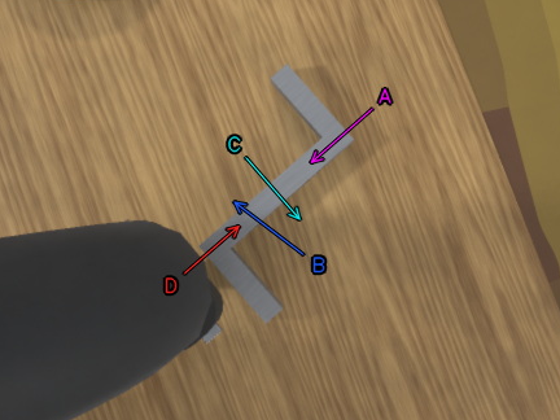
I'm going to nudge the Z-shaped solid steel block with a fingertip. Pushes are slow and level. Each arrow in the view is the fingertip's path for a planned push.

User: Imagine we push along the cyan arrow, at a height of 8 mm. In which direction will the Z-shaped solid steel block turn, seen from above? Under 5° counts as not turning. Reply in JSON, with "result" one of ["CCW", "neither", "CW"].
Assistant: {"result": "neither"}
